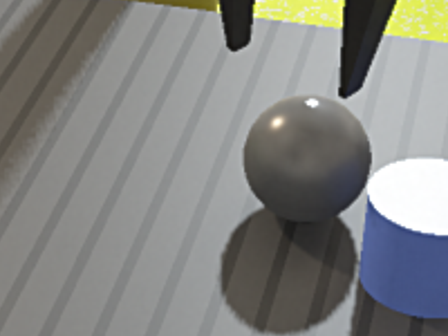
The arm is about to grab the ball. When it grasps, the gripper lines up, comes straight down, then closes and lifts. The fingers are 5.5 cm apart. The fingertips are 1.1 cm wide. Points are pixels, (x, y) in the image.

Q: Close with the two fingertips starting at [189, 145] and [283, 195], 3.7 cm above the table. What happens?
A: The fingers miss it, and close on air.
